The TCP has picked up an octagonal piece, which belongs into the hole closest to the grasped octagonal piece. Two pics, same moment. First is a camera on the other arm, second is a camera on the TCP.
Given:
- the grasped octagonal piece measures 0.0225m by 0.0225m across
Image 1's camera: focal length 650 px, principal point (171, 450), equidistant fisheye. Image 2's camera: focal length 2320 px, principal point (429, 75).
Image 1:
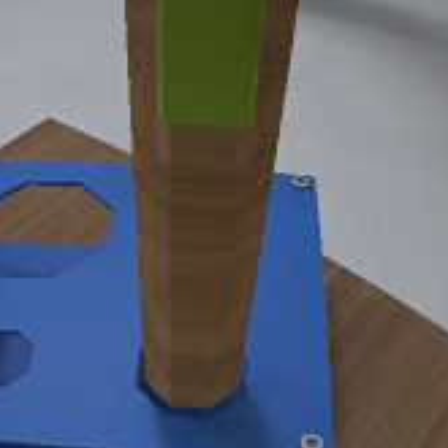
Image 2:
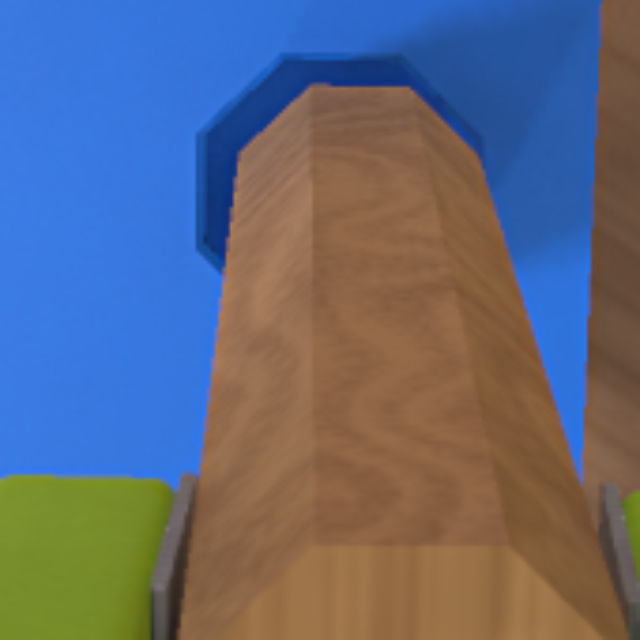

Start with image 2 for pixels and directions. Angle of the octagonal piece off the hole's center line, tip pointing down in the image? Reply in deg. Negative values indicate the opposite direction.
0
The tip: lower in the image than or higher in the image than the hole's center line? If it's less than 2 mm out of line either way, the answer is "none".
none
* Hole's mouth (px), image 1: (191, 370)
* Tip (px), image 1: (192, 367)
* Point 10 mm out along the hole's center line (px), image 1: (193, 347)
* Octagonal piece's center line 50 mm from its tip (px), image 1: (200, 219)
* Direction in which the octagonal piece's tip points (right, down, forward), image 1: [0.00, 0.44, 0.90]
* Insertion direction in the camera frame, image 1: [0.00, 0.46, 0.89]
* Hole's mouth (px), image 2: (339, 194)
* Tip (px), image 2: (358, 202)
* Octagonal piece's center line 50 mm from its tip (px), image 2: (372, 374)
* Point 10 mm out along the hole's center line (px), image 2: (337, 221)
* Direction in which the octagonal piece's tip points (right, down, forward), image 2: [-0.05, -0.20, 0.98]
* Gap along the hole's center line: 4.1 mm
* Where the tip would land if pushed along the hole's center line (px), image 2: (358, 192)
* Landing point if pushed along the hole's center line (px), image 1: (192, 376)
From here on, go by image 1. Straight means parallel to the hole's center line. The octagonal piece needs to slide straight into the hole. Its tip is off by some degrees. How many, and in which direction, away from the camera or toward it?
2 degrees, away from the camera.
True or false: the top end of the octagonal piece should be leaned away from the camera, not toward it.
True
